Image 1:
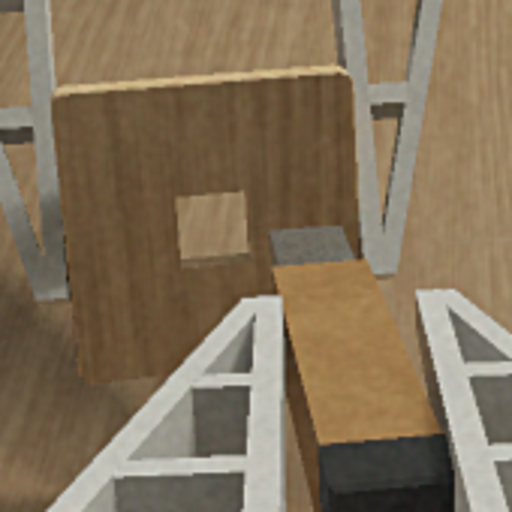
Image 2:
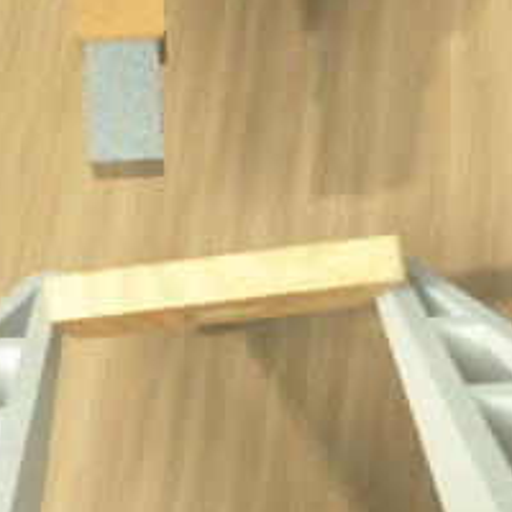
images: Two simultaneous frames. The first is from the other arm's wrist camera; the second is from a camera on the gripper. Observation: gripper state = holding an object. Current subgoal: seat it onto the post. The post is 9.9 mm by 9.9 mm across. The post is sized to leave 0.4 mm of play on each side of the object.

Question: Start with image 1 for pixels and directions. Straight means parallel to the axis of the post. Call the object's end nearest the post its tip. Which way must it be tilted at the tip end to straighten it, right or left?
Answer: left
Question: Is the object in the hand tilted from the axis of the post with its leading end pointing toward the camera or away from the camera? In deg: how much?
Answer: Toward, 4°
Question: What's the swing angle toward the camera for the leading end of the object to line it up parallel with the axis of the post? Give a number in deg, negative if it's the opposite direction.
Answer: -4
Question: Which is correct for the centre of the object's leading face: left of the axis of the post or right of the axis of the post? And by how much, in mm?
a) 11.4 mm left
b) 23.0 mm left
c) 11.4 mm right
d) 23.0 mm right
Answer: a
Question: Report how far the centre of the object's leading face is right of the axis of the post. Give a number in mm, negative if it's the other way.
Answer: -11.4
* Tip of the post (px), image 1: [306, 261]
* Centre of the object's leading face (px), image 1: [215, 230]
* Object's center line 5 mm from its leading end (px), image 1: [210, 222]
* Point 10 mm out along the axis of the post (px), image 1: [298, 238]
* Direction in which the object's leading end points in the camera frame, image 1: [0.20, 0.32, -0.93]
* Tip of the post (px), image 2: [127, 169]
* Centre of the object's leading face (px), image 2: [219, 273]
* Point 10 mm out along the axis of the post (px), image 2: [131, 241]
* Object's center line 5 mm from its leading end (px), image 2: [223, 310]
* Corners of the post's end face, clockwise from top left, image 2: [88, 161], [163, 158], [165, 176], [94, 180]
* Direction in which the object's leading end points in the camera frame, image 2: [-0.12, -0.99, 0.04]
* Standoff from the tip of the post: 15.1 mm
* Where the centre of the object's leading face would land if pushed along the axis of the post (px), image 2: [213, 164]
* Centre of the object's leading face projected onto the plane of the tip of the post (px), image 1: [221, 265]
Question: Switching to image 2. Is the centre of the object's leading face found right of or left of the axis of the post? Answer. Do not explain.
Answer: Right
